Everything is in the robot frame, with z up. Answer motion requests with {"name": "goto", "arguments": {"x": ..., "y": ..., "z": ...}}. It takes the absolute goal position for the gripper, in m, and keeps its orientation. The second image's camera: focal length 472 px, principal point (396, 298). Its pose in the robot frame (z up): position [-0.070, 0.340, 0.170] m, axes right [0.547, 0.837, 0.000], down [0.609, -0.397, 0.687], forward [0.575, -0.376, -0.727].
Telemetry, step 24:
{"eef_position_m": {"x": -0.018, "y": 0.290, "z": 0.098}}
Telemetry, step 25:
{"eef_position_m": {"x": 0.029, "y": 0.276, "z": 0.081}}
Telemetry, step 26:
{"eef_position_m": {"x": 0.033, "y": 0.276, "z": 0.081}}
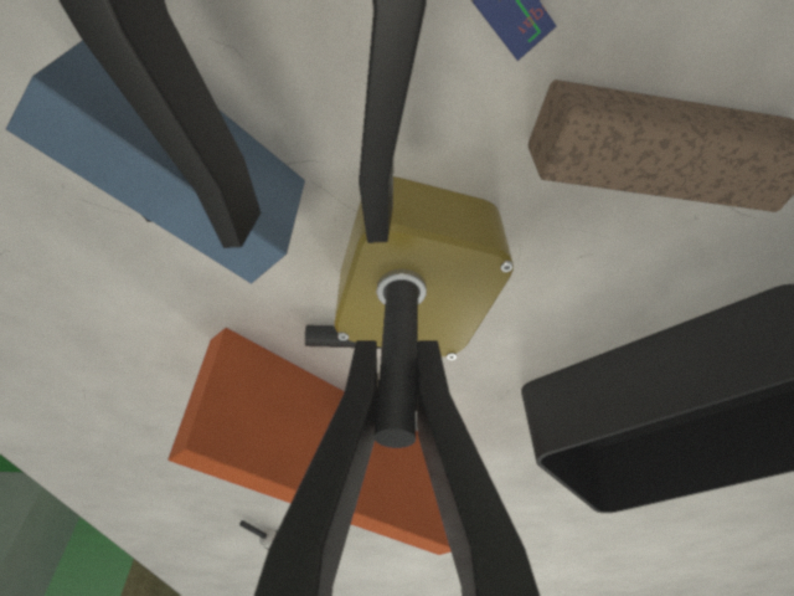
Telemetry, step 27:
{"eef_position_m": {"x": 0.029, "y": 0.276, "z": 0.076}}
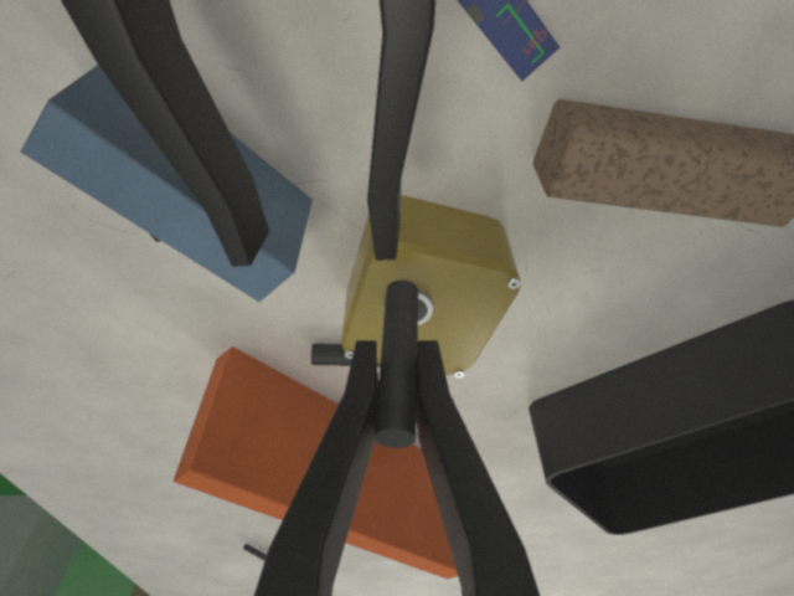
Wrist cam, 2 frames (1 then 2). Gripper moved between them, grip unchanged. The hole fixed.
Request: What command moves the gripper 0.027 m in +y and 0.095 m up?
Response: {"name": "goto", "arguments": {"x": 0.029, "y": 0.303, "z": 0.171}}
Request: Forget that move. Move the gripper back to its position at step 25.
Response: {"name": "goto", "arguments": {"x": 0.029, "y": 0.276, "z": 0.081}}
